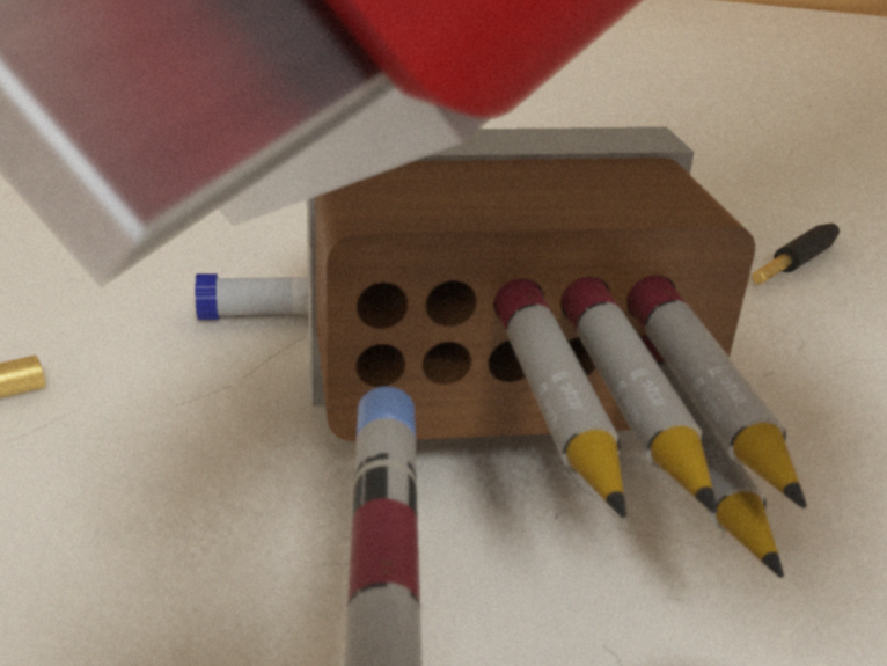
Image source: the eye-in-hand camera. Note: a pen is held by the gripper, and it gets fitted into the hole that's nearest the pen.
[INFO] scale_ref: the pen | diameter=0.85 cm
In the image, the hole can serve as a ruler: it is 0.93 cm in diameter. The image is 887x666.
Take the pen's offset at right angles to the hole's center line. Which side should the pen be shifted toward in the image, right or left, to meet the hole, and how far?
Right, 3.0 mm
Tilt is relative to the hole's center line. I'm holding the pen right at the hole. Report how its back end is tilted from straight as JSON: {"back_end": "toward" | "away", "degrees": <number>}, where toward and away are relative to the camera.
{"back_end": "toward", "degrees": 2}
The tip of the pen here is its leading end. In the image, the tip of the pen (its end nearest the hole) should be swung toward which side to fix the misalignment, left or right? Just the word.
left
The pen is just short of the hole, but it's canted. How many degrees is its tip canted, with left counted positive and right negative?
-7°
